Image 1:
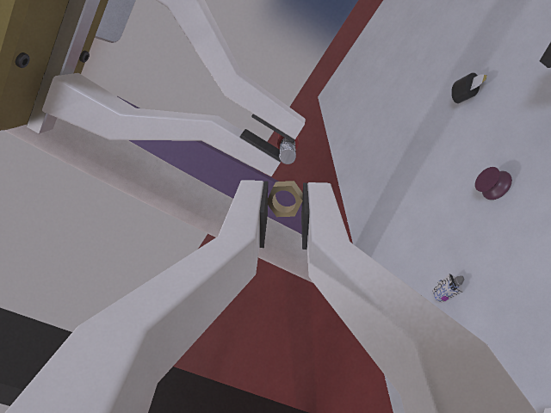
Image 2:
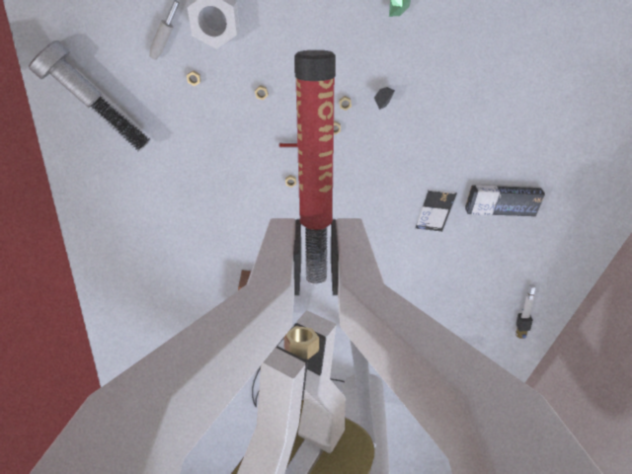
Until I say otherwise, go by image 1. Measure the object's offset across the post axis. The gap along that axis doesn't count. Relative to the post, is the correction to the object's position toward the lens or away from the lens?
Toward the lens
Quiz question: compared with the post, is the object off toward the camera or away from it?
Away from it
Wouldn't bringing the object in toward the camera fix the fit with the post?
Yes
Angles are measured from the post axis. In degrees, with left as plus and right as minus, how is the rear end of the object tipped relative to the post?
+8.5°
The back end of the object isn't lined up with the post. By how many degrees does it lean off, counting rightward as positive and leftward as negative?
-8.5°
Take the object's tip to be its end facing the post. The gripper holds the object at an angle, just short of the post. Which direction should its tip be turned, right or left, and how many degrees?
Left, 8.5 degrees
